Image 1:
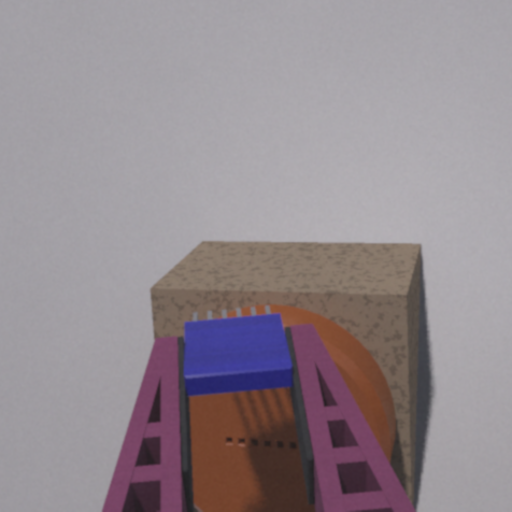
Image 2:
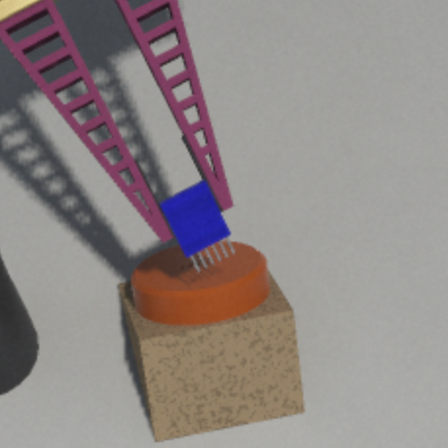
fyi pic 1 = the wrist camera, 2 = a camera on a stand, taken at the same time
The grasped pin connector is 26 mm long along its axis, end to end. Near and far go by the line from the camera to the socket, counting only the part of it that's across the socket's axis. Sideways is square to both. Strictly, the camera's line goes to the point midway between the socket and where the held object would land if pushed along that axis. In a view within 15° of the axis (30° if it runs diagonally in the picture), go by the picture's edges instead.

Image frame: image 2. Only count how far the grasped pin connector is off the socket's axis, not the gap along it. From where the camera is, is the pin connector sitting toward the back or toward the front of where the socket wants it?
front

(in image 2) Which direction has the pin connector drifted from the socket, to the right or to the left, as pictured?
It has drifted to the right.

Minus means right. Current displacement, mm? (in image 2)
-5 mm

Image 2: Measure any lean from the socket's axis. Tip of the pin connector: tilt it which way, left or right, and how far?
18° to the left

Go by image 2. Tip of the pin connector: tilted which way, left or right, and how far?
18° to the right

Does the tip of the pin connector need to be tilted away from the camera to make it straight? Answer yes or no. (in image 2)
yes
